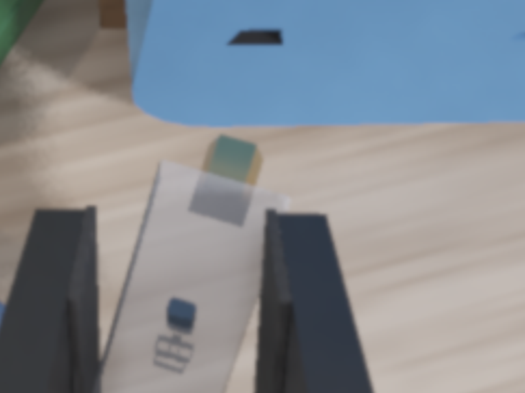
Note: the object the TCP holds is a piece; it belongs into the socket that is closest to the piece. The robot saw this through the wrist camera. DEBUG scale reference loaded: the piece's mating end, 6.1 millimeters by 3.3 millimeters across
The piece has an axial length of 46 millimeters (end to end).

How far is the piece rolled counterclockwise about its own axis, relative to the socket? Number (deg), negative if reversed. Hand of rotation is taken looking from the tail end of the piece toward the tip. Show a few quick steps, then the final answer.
Across its tip, its midline runs from (210, 136) to (264, 152)
Matched to the socket, that would run from (211, 135) to (264, 154)
So it's rolled about 8° counterclockwise
=> +8
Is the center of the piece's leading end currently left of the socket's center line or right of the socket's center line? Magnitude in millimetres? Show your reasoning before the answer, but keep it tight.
Tip at (237, 144), socket at (257, 37)
Gap along the axis ≈ 12.0 mm
Pushed straight in, it lands at (228, 38)
Its miss has a component of 29.2 px left
Scale that way ≈ 9.34 px/mm
Offset = 29.2 / 9.34 = 3.1 mm
=> 3.1 mm left
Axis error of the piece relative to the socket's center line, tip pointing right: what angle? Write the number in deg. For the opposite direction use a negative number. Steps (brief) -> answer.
Tip at (237, 144)
20 mm back along its center line: (181, 321)
If it were straight, that would be at (254, 331)
The difference has a component of 70.6 px left
At about 9.85 px/mm, that's 70.6 / 9.85 = 7.2 mm
Its tail end leans asin(7.2 / 20) = 21° that way, so its tip points right
=> +21
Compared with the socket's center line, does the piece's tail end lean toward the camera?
yes
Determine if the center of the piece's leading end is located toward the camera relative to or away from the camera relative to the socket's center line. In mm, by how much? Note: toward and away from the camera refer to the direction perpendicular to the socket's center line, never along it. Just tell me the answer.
0.6 mm toward
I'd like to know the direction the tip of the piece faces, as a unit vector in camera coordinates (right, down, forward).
[0.30, -0.93, 0.21]
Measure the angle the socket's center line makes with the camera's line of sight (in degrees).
64
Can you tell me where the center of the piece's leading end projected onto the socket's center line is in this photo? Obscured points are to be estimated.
(267, 143)
